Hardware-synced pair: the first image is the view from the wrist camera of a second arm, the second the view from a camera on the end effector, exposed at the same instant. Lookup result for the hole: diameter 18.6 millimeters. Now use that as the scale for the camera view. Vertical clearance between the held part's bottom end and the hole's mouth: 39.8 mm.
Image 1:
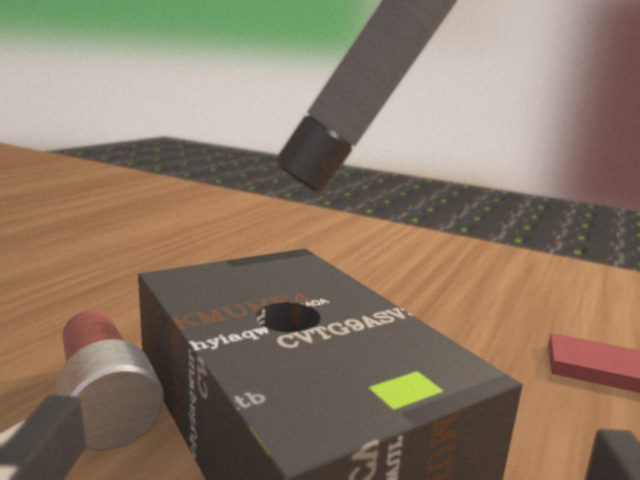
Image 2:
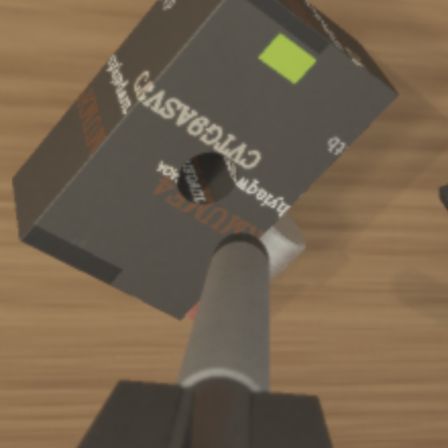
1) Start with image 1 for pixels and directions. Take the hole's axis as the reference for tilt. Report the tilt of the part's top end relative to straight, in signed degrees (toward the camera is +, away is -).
-6°
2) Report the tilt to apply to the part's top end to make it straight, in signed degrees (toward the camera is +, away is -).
+6°
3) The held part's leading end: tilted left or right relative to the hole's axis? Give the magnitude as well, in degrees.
Left, 32°
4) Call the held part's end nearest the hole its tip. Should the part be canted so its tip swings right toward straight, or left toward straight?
Right
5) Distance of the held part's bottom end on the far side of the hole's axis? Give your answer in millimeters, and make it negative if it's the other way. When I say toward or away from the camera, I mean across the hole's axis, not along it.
-0.4
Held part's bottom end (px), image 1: (297, 178)
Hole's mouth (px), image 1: (288, 316)
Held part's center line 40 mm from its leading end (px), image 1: (390, 43)
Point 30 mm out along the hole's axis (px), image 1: (292, 214)
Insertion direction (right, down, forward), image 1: [-0.06, 0.95, 0.32]
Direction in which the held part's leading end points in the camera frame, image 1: [-0.57, 0.80, 0.17]
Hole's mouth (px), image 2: (207, 178)
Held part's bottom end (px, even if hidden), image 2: (241, 260)
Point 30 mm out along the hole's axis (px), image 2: (231, 240)
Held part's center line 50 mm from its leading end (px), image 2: (234, 306)
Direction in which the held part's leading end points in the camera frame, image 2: [0.08, -0.16, 0.98]
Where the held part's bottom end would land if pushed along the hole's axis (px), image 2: (207, 175)
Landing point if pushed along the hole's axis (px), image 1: (291, 317)
